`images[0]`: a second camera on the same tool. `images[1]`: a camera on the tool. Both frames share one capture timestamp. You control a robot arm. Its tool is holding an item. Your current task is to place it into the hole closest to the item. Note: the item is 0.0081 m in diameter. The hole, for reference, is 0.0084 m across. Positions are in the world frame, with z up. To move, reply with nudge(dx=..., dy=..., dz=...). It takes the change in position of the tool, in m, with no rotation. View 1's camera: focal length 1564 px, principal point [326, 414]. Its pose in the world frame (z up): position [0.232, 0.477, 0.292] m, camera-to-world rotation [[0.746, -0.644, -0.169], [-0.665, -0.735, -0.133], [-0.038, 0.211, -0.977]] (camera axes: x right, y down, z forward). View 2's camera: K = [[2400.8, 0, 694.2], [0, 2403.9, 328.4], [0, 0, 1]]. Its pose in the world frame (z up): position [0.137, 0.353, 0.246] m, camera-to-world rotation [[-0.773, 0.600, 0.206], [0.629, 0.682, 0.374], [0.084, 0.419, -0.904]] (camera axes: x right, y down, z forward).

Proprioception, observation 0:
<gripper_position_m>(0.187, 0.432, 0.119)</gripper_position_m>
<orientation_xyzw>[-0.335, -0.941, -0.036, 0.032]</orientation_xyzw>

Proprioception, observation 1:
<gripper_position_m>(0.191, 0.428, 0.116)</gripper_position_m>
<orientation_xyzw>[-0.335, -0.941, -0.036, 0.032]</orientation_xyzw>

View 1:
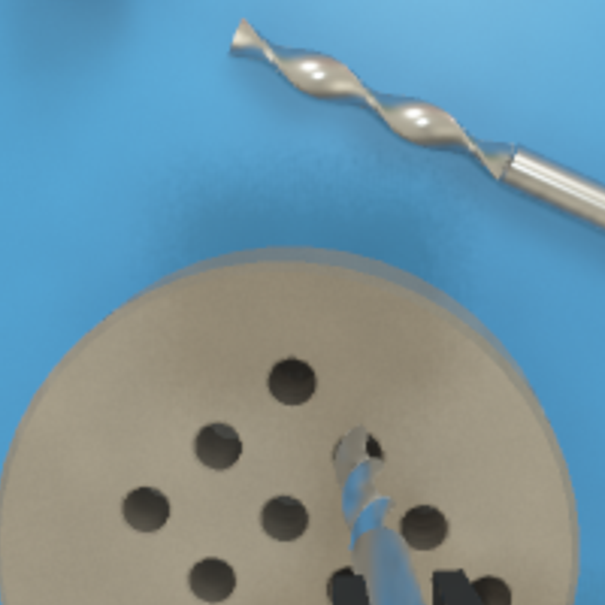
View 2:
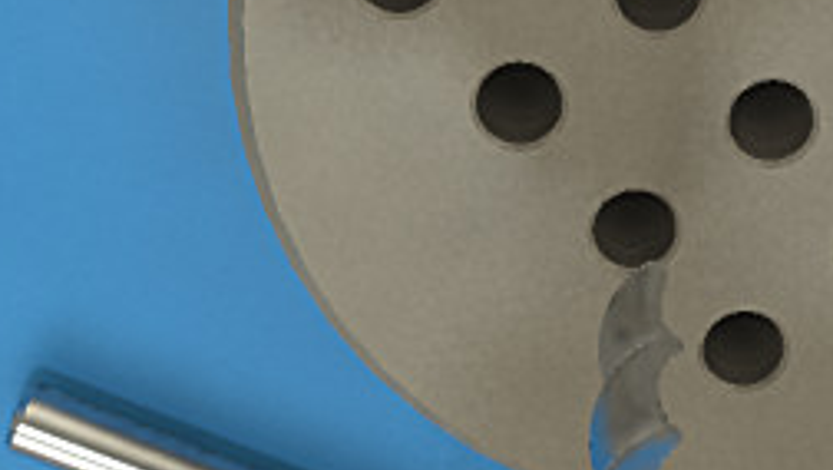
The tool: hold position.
nudge(dx=0.000, dy=0.000, dz=0.000)

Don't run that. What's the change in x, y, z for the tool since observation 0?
(0.004, -0.004, -0.003)

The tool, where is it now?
(0.191, 0.428, 0.116)
